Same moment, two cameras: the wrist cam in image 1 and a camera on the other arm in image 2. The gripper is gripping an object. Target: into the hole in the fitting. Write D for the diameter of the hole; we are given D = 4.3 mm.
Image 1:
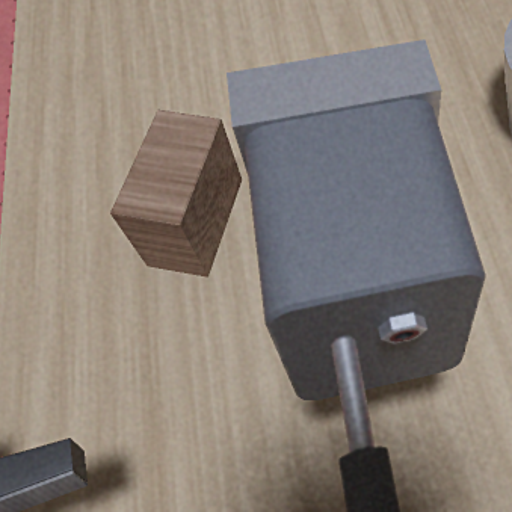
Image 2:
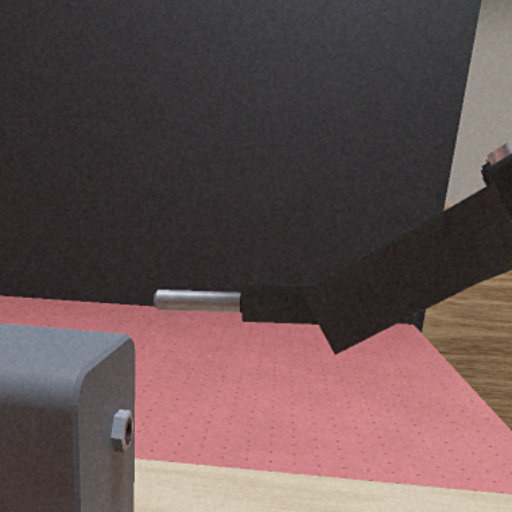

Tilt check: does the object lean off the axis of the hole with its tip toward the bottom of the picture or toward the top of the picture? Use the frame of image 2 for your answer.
down

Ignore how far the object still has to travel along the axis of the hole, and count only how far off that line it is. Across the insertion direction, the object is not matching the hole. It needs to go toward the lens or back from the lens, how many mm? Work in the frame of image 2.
Back from the lens, 23 mm.

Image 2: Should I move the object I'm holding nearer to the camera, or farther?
I should move it farther.
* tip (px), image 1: (342, 339)
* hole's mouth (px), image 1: (404, 335)
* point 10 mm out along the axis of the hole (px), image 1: (415, 382)
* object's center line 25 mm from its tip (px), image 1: (372, 506)
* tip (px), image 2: (155, 299)
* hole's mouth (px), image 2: (128, 431)
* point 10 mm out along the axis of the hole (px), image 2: (168, 435)
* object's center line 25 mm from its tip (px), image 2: (279, 303)
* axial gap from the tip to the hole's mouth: 9 mm
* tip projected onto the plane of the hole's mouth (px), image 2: (111, 296)
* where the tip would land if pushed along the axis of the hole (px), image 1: (333, 287)

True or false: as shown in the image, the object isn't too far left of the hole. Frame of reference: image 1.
False

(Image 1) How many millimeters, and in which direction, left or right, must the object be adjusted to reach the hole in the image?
11 mm, right
